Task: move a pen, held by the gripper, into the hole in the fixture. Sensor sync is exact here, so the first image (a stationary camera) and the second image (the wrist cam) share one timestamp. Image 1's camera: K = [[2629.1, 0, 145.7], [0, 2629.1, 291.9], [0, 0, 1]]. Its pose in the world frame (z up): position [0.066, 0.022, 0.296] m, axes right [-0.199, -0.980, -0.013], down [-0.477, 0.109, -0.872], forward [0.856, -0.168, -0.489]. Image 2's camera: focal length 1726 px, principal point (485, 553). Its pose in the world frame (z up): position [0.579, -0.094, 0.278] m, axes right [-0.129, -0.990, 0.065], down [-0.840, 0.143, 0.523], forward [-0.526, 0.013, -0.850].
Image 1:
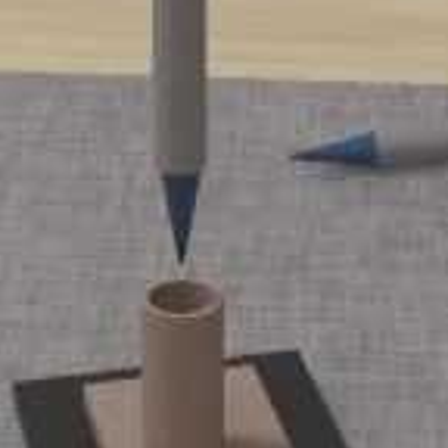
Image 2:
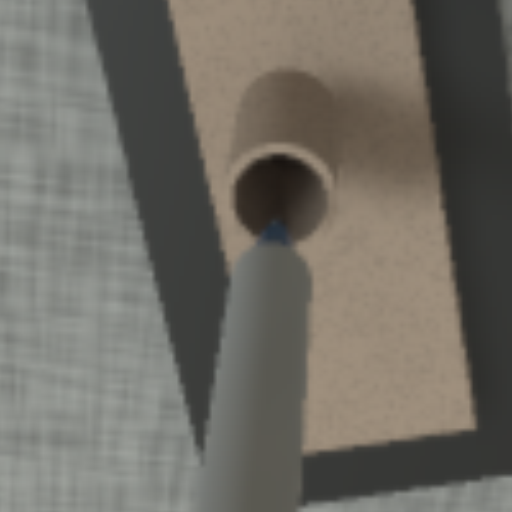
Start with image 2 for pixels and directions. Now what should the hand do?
It's lined up and straight, so push it straight in.
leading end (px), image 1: (181, 263)
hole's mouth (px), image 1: (181, 297)
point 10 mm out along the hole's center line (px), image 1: (181, 251)
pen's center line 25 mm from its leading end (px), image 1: (180, 145)
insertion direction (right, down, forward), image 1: [0.01, 0.87, 0.49]
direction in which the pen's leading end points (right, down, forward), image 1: [0.01, 0.87, 0.49]
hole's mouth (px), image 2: (280, 200)
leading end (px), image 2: (278, 219)
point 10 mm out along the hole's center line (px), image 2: (277, 226)
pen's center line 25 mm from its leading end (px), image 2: (270, 292)
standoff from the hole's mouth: 7 mm
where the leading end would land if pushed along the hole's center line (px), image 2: (280, 200)
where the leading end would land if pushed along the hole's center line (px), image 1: (181, 297)
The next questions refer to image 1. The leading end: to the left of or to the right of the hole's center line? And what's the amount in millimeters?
0 mm
